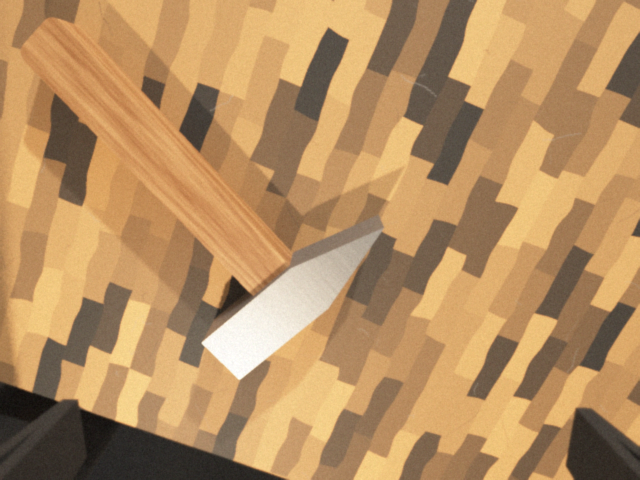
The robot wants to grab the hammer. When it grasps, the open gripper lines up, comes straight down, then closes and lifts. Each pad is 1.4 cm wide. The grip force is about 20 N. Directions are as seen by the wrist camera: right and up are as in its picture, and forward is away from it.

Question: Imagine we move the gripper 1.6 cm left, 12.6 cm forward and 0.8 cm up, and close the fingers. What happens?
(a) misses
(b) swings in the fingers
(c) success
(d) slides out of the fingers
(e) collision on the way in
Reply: a

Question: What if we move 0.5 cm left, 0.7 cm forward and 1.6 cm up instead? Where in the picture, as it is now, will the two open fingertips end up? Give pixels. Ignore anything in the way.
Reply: (74, 343) and (530, 349)

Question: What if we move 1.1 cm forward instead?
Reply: (107, 409) and (544, 417)

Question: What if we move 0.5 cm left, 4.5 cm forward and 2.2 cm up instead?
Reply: (141, 296) and (474, 300)

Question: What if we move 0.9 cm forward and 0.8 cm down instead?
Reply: (102, 449) and (548, 457)

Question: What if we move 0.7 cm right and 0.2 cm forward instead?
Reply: (122, 424) and (599, 432)
